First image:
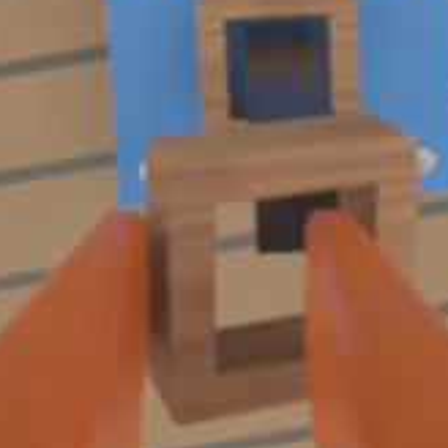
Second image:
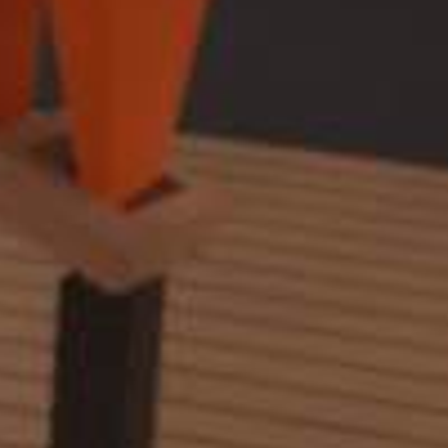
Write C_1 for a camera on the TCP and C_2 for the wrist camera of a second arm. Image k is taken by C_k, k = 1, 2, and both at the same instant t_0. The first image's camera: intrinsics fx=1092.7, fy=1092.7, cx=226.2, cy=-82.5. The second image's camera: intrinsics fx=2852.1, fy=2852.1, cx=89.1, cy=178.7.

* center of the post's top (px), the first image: (303, 206)
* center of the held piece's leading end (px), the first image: (265, 242)
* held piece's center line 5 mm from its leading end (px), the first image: (286, 265)
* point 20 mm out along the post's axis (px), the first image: (321, 307)
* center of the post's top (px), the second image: (113, 275)
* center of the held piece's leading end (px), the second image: (81, 225)
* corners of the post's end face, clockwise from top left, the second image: (58, 277), (94, 258), (167, 273), (132, 292)
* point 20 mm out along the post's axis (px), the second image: (124, 104)
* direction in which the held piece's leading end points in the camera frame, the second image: [-0.36, 0.85, 0.38]
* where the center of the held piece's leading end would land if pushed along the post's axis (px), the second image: (78, 271)
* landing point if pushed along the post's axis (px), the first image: (263, 218)
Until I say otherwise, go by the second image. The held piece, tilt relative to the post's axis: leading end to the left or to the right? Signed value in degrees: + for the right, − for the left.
-18
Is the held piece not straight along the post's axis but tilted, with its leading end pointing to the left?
yes
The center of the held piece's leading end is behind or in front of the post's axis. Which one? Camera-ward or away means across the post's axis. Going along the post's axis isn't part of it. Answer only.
behind
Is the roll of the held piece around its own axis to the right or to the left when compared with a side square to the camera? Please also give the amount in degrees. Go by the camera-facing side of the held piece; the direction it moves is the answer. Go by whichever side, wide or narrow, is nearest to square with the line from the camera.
left, 21°
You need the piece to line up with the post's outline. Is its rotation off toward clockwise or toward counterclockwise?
It's off toward clockwise.
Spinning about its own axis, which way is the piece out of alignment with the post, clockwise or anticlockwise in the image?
It's out clockwise.
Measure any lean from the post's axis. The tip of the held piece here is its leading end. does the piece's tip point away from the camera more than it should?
yes
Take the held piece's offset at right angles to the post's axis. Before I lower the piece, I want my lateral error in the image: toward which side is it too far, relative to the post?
The left.
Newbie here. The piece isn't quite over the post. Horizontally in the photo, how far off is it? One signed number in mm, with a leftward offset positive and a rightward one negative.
+4.0 mm
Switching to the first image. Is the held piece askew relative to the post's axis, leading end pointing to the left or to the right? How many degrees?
left, 20°
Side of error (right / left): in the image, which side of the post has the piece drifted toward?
Left
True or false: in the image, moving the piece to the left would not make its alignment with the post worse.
False
